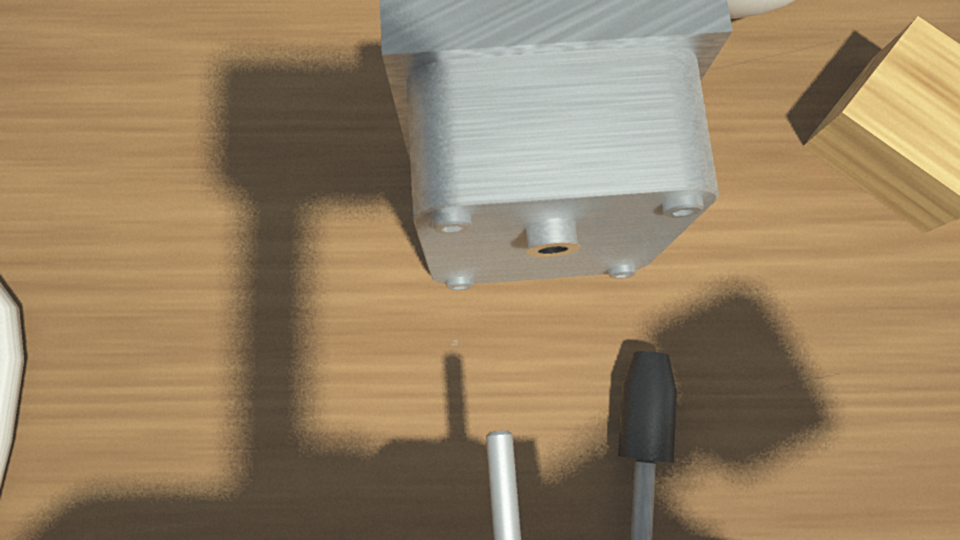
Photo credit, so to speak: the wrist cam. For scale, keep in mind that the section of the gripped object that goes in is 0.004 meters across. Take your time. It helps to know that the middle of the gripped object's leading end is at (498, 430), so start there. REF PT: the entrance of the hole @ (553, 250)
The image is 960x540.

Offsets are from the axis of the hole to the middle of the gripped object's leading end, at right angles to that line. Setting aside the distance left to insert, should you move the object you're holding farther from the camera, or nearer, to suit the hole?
Nearer
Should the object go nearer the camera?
Yes
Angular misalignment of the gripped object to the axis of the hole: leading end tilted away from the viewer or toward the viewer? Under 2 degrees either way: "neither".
neither
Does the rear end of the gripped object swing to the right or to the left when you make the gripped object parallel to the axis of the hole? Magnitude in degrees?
0 degrees
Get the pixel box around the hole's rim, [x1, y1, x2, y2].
[537, 245, 568, 253]
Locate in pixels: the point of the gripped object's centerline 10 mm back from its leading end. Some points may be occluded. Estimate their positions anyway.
(504, 499)
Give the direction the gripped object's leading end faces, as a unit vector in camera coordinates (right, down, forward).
[-0.07, -0.97, 0.23]
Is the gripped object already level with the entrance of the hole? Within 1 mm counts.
No
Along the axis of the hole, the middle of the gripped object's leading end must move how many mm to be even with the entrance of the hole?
26.2 mm
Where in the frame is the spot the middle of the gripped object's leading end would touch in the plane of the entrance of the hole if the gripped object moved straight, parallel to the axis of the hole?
(485, 263)
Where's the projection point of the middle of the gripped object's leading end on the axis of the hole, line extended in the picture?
(570, 425)
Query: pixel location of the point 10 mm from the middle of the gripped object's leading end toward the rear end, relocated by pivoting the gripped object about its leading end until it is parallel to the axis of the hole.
(504, 499)
